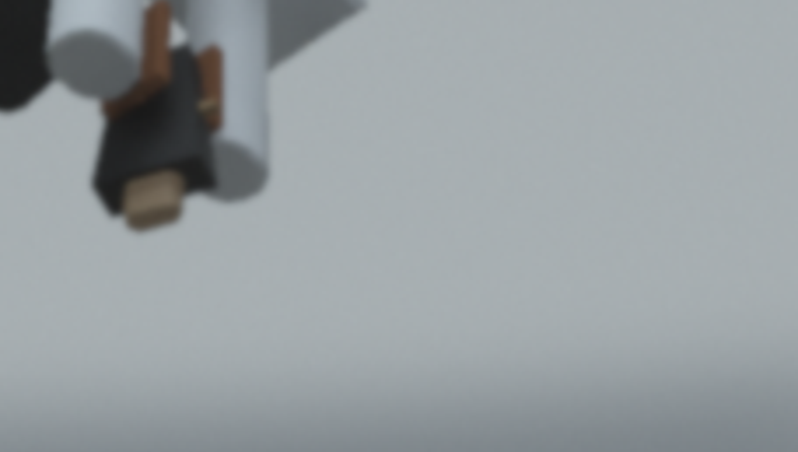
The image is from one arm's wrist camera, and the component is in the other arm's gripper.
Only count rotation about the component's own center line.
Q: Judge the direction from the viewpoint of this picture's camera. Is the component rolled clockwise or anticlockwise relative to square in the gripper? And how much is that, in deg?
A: clockwise, 19.8°

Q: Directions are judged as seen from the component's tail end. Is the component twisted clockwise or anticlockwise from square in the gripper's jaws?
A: anticlockwise
